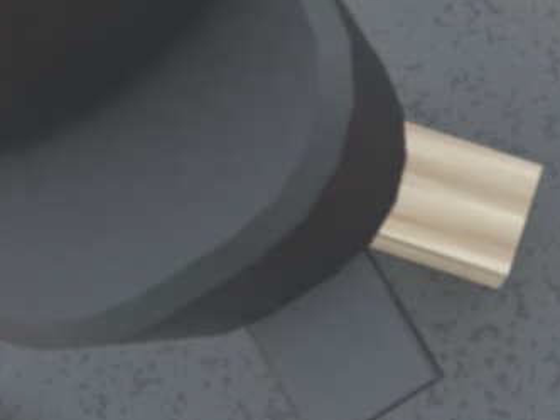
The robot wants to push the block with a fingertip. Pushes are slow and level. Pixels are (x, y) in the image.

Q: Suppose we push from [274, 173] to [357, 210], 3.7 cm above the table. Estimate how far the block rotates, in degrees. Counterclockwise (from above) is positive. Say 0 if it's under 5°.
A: 13
